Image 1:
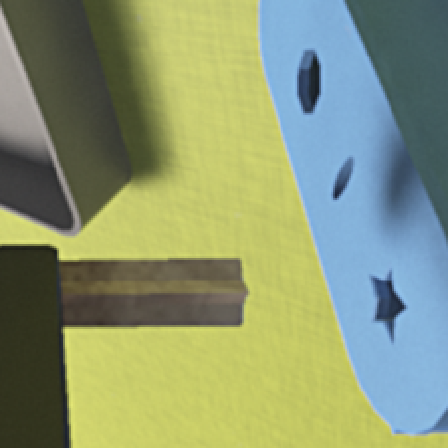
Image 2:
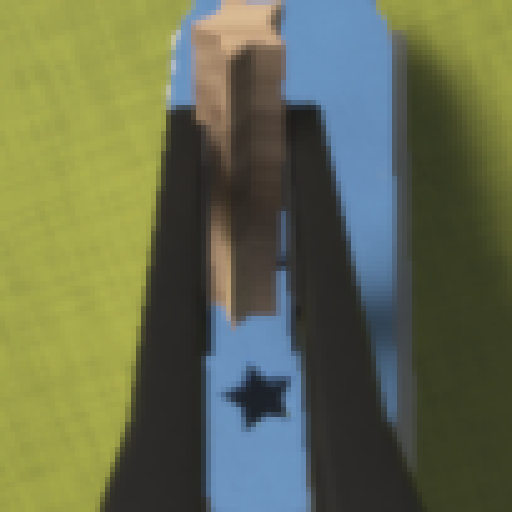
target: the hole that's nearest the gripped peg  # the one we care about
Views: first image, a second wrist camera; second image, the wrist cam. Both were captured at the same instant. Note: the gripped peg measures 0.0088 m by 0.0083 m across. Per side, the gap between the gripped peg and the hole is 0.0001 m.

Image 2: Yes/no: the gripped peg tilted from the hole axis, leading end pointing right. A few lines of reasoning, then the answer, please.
Leading end at [243, 298]
30 mm back along its center line: [243, 133]
If it were straight, that would be at [227, 134]
The difference has a component of 15.2 px right
At about 10.25 px/mm, that's 15.2 / 10.25 = 1.5 mm
Its tail end leans asin(1.5 / 30) = 3° that way, so its leading end points left
So: No
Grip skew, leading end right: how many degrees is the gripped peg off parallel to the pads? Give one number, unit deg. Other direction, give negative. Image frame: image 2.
0
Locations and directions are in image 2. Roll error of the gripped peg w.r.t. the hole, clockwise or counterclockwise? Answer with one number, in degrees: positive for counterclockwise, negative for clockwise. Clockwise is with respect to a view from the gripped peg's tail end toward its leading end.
5
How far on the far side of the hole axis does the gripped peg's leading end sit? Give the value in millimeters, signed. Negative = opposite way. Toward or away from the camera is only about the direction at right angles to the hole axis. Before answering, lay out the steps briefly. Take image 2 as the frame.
Image 2: leading end at [243, 298], hole at [261, 394]
Image 1: leading end at [239, 291], hole at [385, 301]
Let g be the gap along the axis, d the offset away from image 2's camera, and s the offset to the right in image 2
s ≈ -1.0 mm
In image 2 it looks 10.9 mm out along the axis: 0.48 g + 0.88 d = 10.9
In image 1 it looks 16.5 mm out along the axis: 0.91 g + 0.23 d - 0.34 s = 16.5
Solving: g = 17.0 mm, d = 3.1 mm
So: 3.1
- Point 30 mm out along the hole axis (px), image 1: [141, 310]
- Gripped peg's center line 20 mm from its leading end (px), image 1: [85, 293]
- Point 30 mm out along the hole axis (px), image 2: [249, 256]
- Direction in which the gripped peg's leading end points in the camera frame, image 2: [0.02, 0.62, 0.79]
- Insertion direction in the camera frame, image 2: [0.07, 0.62, 0.78]
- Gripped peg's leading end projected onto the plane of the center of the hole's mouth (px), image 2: [251, 372]
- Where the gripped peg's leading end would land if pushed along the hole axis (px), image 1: [374, 286]
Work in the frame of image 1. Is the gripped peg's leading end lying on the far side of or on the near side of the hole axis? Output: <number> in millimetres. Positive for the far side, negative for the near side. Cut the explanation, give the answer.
2.6
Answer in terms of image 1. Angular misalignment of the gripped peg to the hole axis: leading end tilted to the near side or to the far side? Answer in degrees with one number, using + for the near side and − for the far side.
-2
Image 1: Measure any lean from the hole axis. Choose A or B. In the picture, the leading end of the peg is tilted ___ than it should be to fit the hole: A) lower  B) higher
A
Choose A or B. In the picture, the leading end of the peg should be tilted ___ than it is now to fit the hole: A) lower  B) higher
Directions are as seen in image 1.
B
